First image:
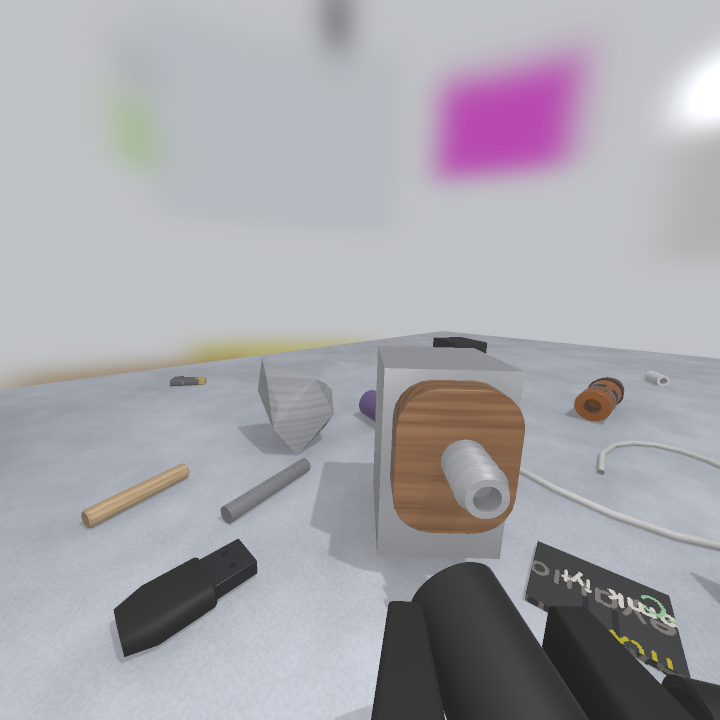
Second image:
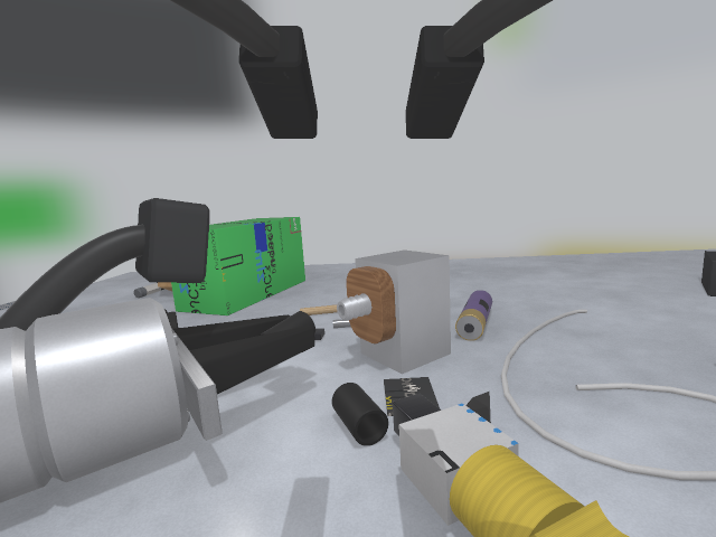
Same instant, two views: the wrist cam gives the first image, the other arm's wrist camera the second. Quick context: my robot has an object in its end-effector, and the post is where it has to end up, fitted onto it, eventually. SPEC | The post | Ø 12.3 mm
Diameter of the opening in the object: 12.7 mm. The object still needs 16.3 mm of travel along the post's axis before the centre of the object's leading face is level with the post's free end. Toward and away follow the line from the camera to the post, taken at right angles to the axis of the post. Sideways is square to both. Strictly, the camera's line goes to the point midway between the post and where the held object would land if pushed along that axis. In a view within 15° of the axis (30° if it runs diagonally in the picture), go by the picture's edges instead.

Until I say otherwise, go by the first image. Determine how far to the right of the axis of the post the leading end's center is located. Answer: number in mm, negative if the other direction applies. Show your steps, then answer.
Leading end at [451, 594], post at [487, 499]
Gap along the axis ≈ 16.3 mm
Pushed straight on, it lands at [430, 524]
Its miss has a component of 61.8 px to the left
Scale that way ≈ 4.65 px/mm
Offset = 61.8 / 4.65 = 13.3 mm
Answer: -13.3
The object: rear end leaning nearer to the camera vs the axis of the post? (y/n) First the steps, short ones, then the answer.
If it were straight, the object would be seen about 50° from end-on
It's seen about 65° from end-on
Its rear end leans 65 - 50 = 15° further from the camera, so its leading end points nearer to the camera
Answer: no
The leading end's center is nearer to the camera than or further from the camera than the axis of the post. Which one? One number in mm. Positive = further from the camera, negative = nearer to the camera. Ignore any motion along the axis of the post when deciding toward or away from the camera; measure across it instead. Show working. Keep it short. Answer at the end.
The first image: leading end at [451, 594], post at [487, 499]
The second image: leading end at [305, 323], post at [341, 310]
Let g be the gap along the axis, d the offset away from the first image's camera, and s the offset to the right in the first image
s ≈ -13.3 mm
In the first image it looks 9.7 mm out along the axis: 0.65 g + 0.76 d + 0.1 s = 9.7
In the second image it looks 20.7 mm out along the axis: 0.87 g - 0.05 d - 0.5 s = 20.7
Solving: g = 16.2 mm, d = 0.7 mm
Answer: 0.7
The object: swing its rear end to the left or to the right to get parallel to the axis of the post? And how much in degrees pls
left, 9°
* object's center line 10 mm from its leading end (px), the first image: [489, 669]
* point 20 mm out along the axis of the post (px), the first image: [539, 584]
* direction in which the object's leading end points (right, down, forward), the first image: [-0.25, -0.37, 0.90]
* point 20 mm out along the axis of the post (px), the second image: [308, 319]
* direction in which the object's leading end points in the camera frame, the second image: [0.60, -0.35, 0.72]
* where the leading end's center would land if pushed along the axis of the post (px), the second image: [331, 316]
